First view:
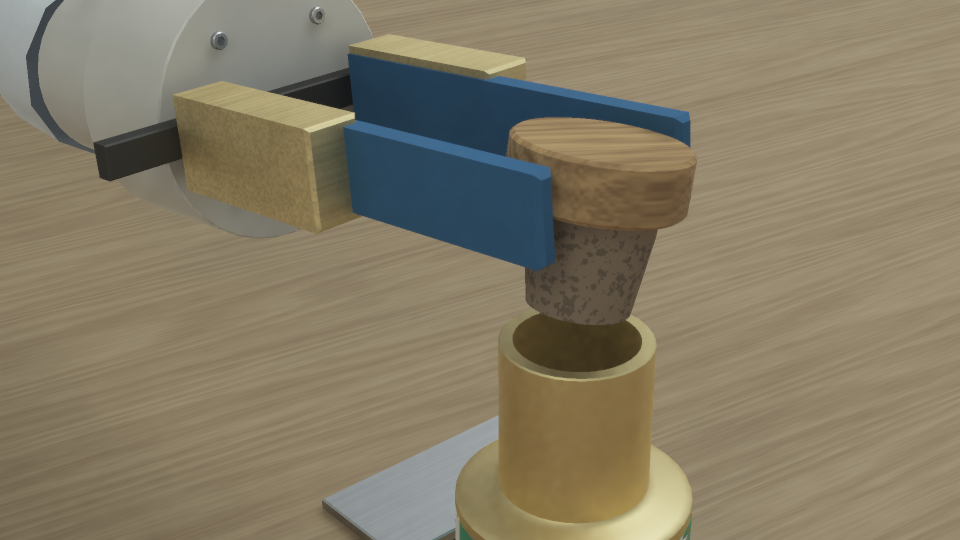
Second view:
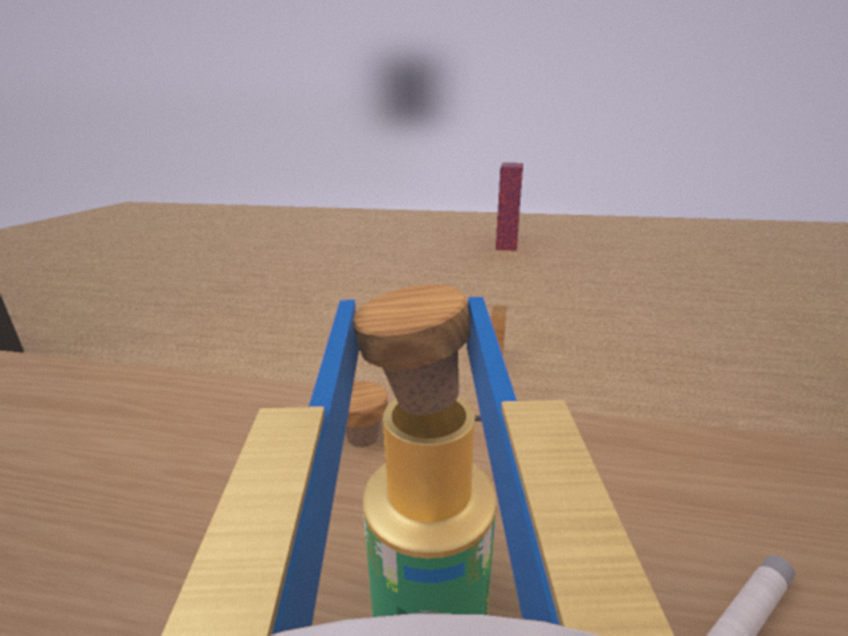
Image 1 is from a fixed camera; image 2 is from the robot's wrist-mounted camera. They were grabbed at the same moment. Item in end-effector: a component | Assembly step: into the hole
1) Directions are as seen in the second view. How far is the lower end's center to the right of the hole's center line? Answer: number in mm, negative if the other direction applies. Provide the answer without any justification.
0
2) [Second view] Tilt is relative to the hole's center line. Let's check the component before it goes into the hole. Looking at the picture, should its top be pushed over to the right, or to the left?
Right
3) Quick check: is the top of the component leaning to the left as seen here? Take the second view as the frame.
Yes.
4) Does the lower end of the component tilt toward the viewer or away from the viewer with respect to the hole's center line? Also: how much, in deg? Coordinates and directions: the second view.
0 deg
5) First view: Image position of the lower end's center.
(578, 304)
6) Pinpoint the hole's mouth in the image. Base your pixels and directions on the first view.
(577, 338)
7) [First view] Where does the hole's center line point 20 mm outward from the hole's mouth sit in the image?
(579, 263)
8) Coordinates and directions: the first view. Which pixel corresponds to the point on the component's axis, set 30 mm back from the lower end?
(597, 181)
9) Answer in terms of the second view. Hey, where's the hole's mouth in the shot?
(428, 414)
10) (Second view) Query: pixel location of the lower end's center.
(428, 395)
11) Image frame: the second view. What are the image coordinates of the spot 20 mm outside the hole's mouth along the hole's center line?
(428, 372)
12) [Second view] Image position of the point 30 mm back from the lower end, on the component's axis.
(413, 329)
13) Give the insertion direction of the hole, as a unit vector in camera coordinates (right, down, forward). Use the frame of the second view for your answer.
[0.01, 0.91, 0.41]
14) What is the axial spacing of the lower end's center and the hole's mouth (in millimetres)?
9 mm
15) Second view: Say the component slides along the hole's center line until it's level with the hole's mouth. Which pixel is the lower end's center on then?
(428, 414)
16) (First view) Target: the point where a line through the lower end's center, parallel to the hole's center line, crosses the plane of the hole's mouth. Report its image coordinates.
(577, 338)
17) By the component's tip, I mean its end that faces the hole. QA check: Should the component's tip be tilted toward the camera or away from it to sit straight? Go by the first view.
The tip should be tilted 8° away from the camera.
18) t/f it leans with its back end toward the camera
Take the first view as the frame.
false
